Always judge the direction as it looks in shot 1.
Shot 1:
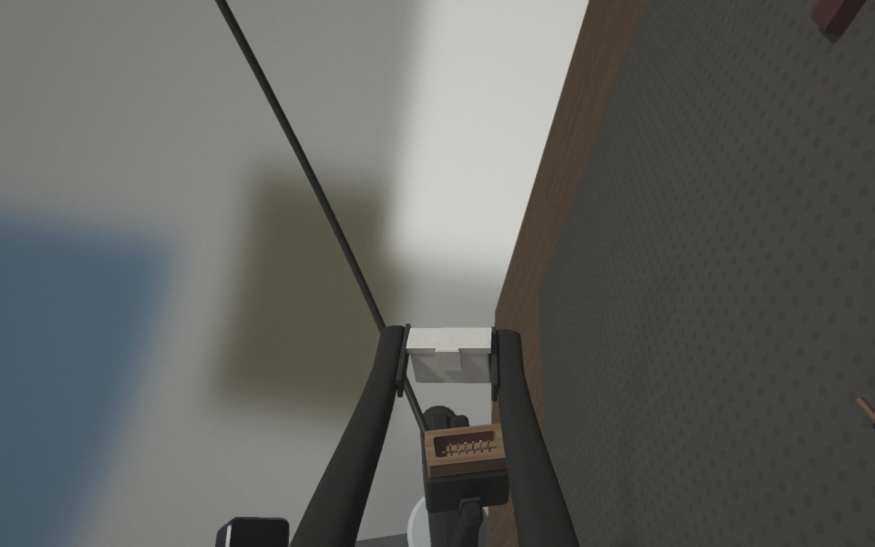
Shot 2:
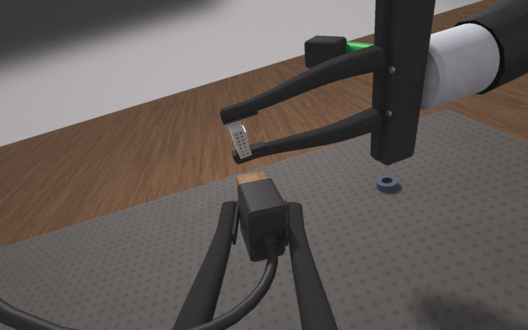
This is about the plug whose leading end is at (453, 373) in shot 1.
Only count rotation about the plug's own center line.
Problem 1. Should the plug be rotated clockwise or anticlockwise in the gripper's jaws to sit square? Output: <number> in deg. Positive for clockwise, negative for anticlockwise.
-3
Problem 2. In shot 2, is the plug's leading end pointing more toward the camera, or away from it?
Toward
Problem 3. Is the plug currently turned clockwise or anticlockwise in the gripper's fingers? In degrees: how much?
Clockwise, 3 degrees
